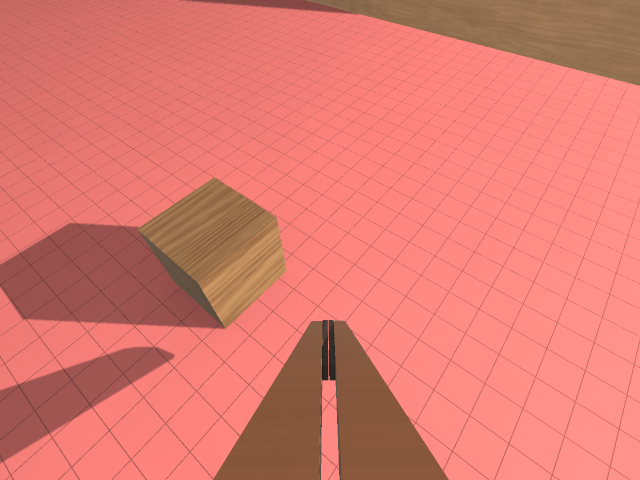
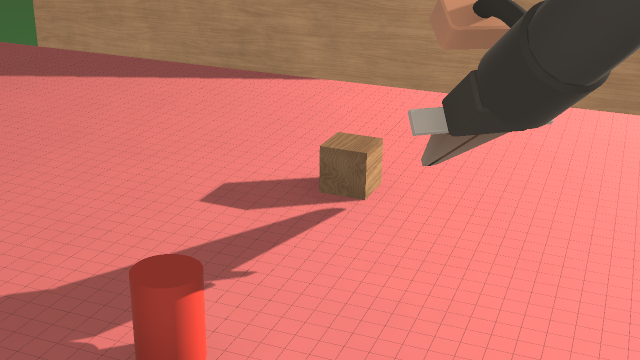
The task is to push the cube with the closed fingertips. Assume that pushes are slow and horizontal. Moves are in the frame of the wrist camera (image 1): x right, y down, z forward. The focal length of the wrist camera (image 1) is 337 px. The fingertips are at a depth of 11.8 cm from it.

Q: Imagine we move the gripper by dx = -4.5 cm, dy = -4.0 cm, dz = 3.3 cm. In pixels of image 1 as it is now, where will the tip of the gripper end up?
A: (225, 218)

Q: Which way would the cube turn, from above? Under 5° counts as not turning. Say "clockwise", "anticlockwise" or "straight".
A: anticlockwise
